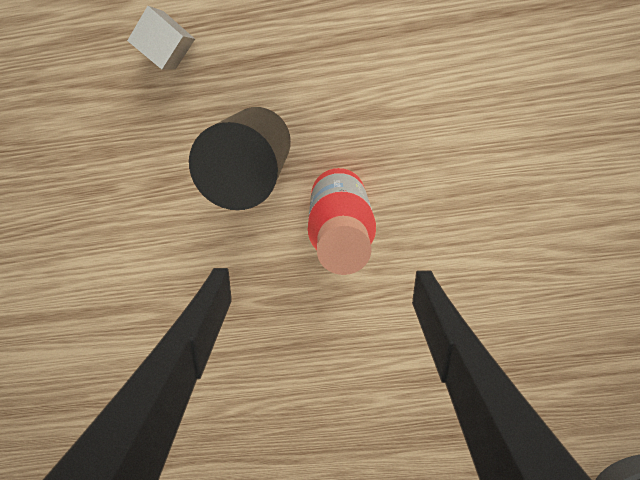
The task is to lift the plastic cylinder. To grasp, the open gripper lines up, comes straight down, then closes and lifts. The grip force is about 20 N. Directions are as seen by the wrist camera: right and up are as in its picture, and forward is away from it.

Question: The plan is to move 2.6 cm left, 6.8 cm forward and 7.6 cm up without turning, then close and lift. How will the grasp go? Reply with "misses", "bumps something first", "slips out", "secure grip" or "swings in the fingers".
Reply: bumps something first

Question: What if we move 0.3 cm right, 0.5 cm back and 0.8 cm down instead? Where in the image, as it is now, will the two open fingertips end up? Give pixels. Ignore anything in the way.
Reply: (234, 309) and (424, 311)

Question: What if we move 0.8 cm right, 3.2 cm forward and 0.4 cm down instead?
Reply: (264, 285) and (414, 287)
